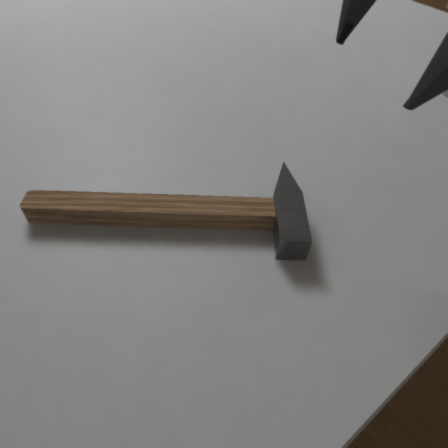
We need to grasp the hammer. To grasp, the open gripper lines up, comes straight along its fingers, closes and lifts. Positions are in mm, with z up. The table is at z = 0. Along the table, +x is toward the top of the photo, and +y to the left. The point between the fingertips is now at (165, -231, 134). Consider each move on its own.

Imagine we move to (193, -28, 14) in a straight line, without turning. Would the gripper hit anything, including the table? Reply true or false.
true

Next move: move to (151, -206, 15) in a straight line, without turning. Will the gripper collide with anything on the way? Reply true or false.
true
